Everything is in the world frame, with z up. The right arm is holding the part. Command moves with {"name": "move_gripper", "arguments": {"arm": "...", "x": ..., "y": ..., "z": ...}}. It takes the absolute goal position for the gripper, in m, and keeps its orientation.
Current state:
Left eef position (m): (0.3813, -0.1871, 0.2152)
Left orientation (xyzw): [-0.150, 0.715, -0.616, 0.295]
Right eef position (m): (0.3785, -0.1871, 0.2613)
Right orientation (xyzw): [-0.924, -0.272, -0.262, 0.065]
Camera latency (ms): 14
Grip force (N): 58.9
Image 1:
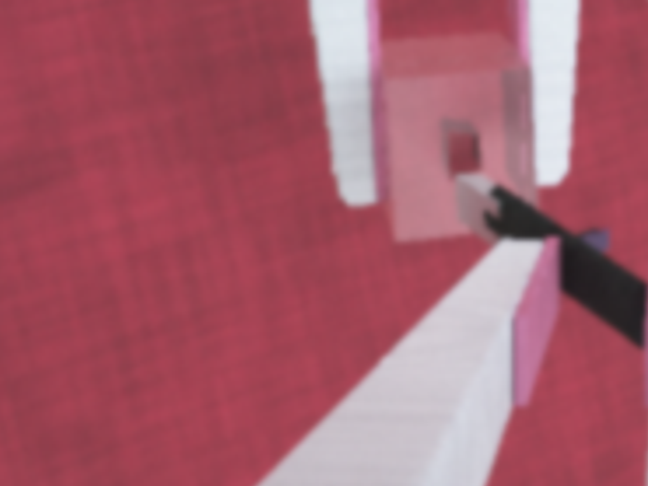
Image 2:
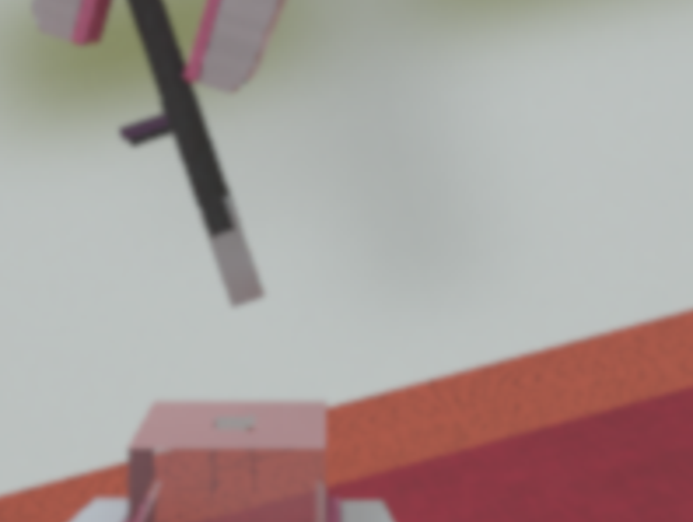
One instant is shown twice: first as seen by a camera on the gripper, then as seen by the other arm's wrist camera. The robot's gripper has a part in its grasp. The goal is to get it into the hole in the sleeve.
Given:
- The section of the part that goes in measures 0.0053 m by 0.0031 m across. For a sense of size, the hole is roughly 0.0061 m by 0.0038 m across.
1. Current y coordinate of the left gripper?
-0.1871
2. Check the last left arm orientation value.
[-0.150, 0.715, -0.616, 0.295]
